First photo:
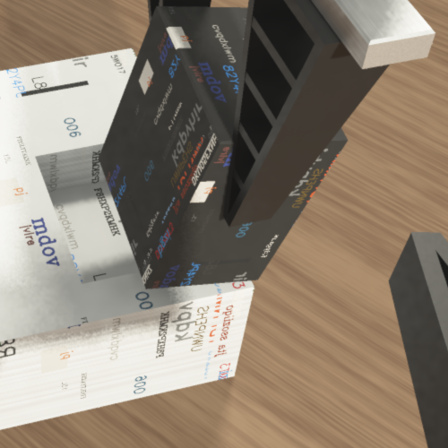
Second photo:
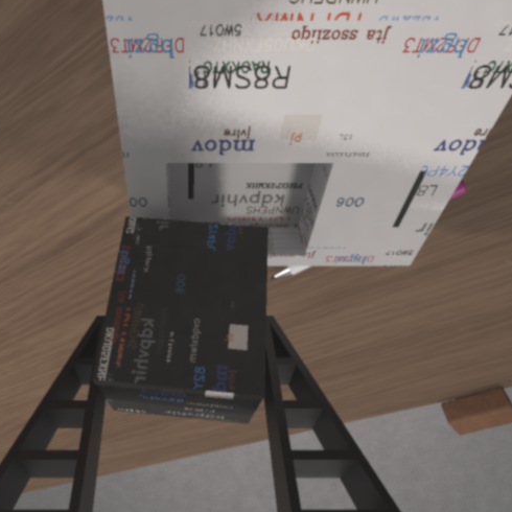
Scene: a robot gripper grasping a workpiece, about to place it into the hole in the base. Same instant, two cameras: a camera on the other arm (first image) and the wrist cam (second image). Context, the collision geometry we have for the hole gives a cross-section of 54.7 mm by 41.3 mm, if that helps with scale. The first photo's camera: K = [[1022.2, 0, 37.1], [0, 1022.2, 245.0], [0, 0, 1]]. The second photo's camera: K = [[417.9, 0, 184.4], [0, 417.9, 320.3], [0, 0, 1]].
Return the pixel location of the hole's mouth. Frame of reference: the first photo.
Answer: x=121, y=203
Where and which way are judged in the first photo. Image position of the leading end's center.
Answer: x=175, y=218
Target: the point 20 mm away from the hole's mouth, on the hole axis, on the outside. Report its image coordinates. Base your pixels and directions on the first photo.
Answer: x=125, y=156
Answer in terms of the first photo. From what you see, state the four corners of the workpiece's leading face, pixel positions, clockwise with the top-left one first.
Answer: x=99, y=160, x=200, y=157, x=254, y=279, x=146, y=288
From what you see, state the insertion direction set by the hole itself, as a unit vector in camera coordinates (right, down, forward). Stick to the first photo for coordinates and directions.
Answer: [0.02, 0.66, 0.75]
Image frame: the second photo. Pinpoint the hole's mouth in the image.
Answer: x=242, y=214
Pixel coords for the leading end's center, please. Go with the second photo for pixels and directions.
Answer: x=195, y=250
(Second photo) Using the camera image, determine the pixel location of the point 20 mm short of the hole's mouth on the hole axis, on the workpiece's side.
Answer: x=247, y=252
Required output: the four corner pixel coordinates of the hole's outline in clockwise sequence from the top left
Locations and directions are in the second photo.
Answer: x=165, y=163, x=333, y=162, x=304, y=255, x=169, y=255
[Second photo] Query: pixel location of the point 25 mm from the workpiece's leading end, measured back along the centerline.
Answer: x=189, y=309
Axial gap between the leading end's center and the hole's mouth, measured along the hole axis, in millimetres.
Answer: 7.9 mm
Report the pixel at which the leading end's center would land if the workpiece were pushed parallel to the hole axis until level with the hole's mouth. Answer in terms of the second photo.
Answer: x=195, y=236
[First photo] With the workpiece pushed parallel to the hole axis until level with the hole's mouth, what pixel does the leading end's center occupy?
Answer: x=172, y=236
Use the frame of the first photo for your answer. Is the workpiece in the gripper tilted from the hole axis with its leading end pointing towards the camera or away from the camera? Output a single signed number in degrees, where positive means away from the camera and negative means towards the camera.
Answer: 1.0
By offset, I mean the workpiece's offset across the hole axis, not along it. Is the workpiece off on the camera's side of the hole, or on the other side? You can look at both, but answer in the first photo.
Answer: the camera's side
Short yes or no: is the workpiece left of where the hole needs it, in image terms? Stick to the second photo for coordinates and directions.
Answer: Yes
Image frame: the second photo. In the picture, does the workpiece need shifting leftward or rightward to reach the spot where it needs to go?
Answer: It needs shifting rightward.
